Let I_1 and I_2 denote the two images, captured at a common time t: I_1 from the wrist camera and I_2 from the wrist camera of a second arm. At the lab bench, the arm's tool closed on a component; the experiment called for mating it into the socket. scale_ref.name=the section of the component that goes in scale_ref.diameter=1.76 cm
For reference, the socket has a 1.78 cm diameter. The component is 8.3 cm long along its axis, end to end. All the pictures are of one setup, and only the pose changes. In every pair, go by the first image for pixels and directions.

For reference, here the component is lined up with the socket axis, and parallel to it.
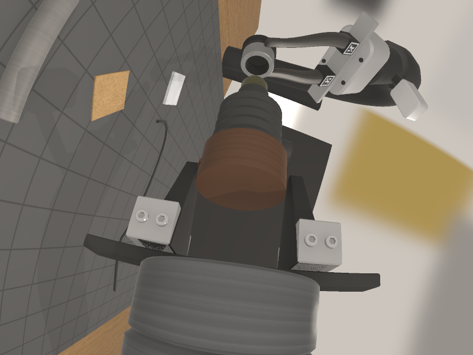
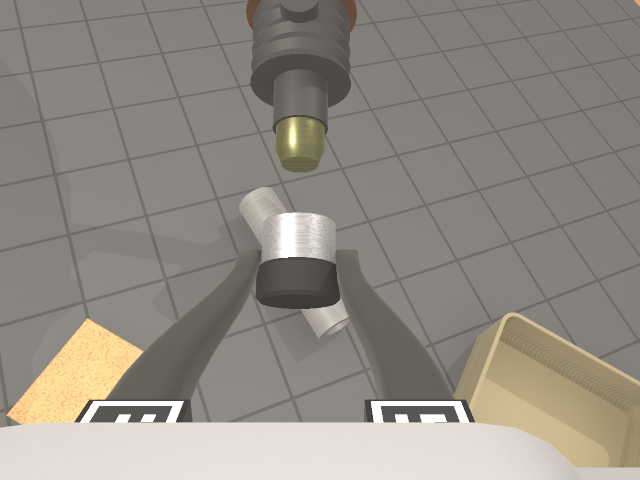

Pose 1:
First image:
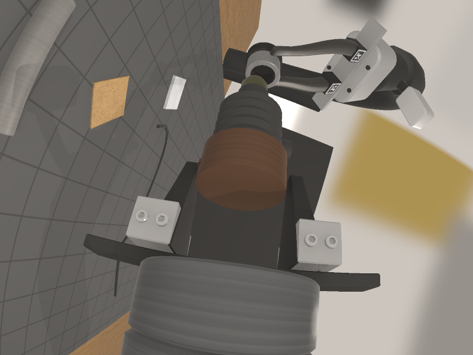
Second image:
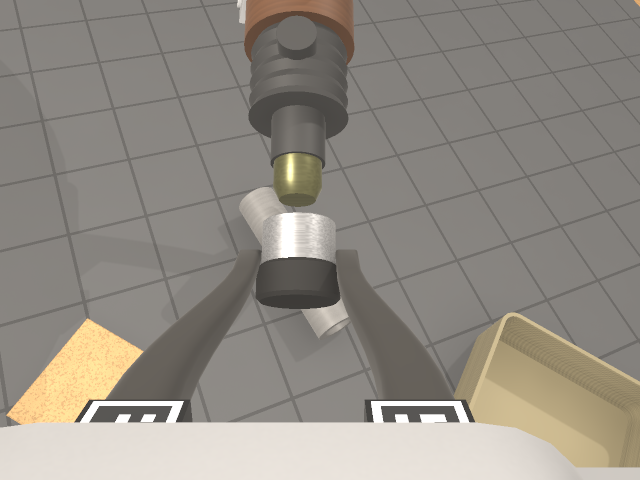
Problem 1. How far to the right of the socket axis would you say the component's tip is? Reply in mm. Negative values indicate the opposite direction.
-4.8
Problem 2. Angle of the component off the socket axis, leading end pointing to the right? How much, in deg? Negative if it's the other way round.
0
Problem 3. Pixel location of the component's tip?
[254, 82]
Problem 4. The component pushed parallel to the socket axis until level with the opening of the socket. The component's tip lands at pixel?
[256, 74]

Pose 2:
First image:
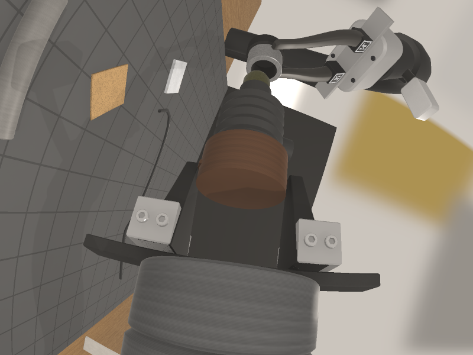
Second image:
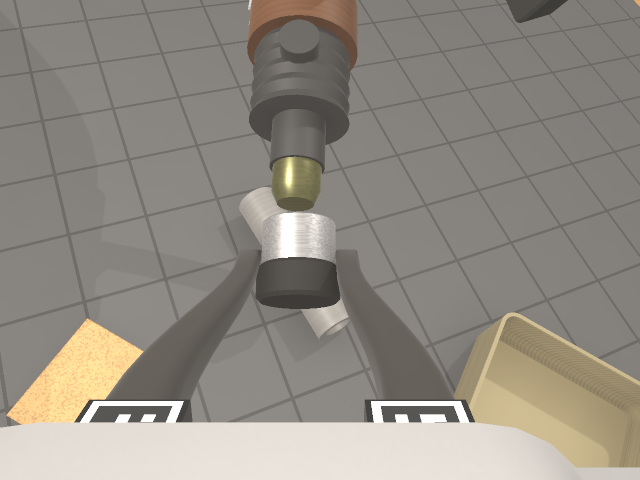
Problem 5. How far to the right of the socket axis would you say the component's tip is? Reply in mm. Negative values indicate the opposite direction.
-3.8
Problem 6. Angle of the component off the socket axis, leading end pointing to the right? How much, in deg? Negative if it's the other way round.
1
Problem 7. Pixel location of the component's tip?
[257, 78]
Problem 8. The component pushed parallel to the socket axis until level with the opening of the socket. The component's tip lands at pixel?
[258, 70]

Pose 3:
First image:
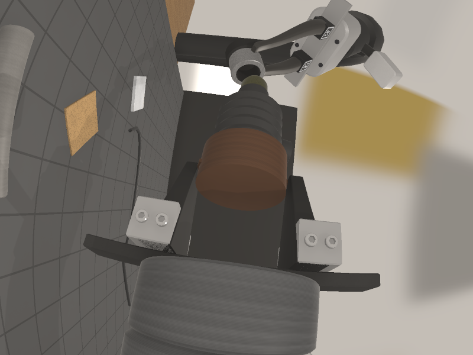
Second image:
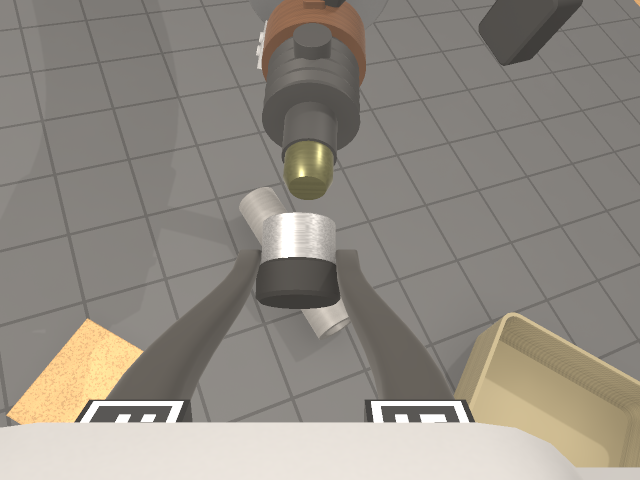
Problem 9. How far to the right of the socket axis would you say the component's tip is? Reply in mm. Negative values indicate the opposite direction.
2.8
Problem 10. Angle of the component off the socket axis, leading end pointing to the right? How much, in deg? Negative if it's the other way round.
13
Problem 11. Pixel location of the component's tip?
[254, 82]
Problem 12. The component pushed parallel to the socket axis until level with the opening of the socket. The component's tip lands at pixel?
[251, 71]
